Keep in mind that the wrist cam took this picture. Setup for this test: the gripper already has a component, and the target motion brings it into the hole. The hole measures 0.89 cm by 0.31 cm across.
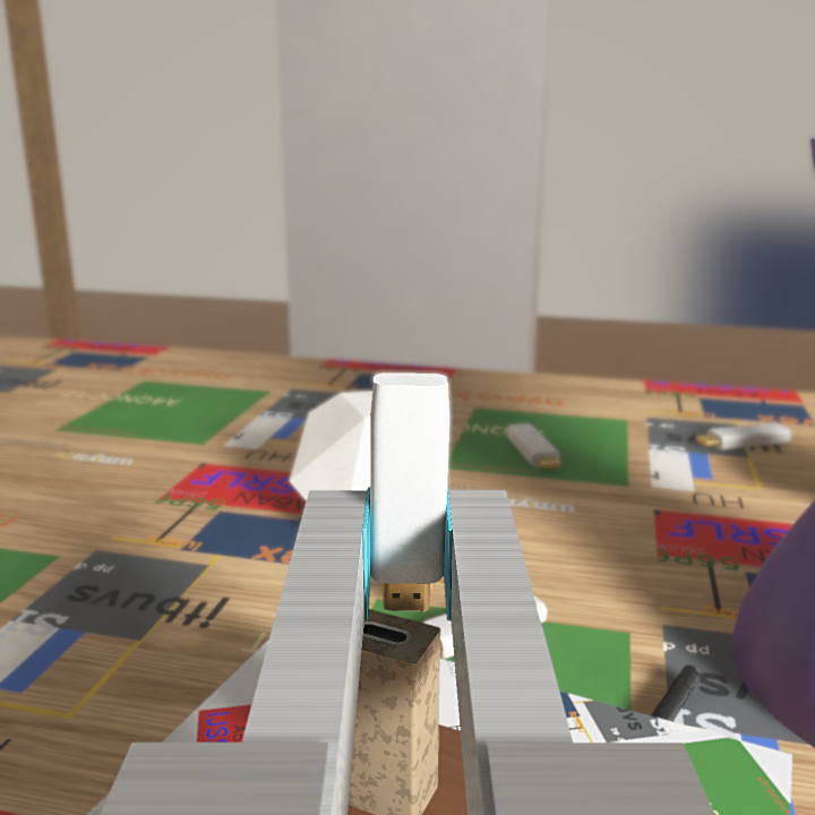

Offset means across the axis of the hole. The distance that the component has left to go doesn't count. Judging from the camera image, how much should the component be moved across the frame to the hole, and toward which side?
4 mm toward the left
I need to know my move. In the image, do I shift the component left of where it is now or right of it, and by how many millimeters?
Left of it, 4 mm
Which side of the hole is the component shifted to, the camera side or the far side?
The far side, 4 mm.
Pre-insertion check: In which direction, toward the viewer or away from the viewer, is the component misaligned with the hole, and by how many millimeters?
Away from the viewer, 4 mm
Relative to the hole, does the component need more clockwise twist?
Yes.
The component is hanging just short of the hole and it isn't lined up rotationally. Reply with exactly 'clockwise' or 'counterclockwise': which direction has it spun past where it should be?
counterclockwise
